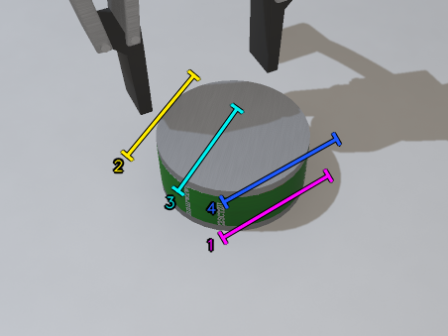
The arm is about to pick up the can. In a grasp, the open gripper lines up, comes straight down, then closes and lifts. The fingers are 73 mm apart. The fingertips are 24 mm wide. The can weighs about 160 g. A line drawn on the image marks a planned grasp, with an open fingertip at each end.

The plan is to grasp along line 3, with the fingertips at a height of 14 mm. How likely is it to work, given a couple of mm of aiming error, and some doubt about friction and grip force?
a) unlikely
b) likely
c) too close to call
a
